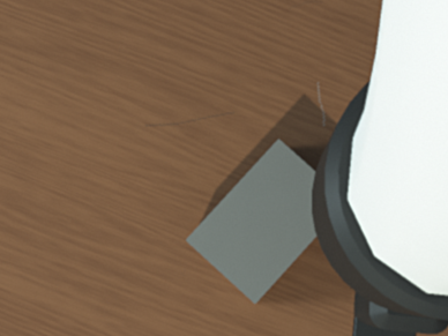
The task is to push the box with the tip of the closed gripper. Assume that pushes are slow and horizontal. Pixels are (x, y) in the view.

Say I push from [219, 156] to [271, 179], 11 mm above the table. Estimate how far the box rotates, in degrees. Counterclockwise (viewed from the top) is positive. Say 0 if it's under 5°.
-26
